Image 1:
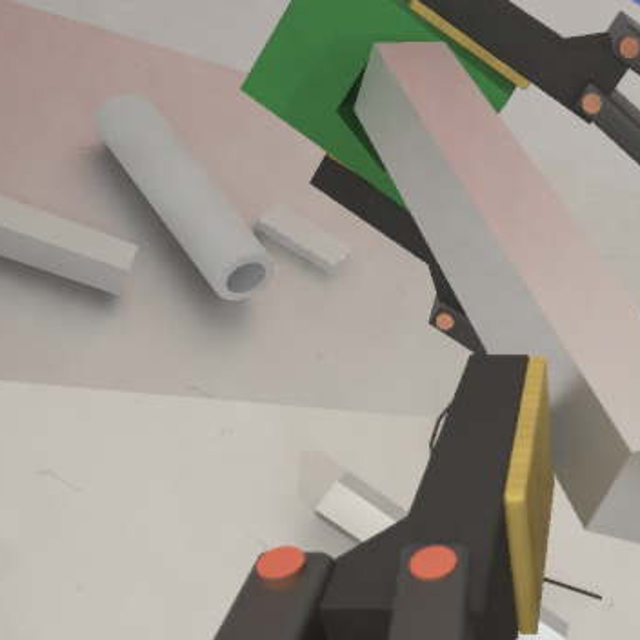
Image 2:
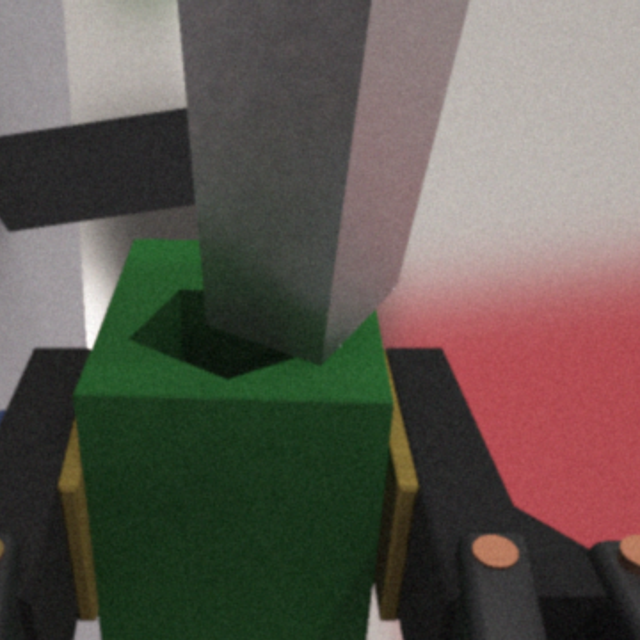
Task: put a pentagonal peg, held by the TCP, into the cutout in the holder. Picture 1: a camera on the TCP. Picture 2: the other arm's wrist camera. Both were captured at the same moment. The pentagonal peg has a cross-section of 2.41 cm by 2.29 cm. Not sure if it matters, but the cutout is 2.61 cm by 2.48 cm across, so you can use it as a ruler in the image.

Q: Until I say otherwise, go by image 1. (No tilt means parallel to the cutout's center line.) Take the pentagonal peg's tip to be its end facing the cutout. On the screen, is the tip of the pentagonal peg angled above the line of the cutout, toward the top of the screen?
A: Yes

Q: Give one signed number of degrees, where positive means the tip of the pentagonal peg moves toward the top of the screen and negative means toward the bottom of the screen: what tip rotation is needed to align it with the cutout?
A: -19

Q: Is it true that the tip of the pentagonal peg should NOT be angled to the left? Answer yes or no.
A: yes

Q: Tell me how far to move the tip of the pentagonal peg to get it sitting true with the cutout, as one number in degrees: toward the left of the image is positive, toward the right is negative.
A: -24°

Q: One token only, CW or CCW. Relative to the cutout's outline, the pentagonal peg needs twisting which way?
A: CW

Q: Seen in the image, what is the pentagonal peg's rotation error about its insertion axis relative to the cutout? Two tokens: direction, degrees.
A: anticlockwise 15

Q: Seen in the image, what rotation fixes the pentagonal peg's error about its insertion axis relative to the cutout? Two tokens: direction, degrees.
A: clockwise 15

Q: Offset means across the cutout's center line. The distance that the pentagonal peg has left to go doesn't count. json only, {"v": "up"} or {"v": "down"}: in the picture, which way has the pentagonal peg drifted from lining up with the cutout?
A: {"v": "up"}

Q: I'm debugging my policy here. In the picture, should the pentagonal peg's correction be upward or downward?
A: Downward

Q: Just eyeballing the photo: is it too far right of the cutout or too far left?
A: It's too far right.

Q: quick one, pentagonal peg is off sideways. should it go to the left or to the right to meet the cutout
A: to the left
